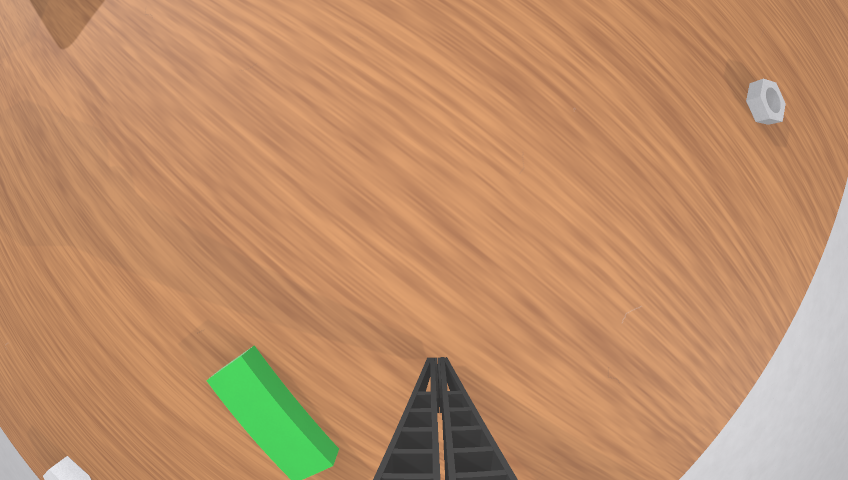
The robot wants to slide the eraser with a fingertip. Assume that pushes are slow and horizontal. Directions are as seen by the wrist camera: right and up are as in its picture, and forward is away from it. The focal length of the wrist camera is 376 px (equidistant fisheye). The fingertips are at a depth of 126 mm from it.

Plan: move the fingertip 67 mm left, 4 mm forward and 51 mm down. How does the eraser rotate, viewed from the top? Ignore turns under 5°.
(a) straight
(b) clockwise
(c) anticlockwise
b
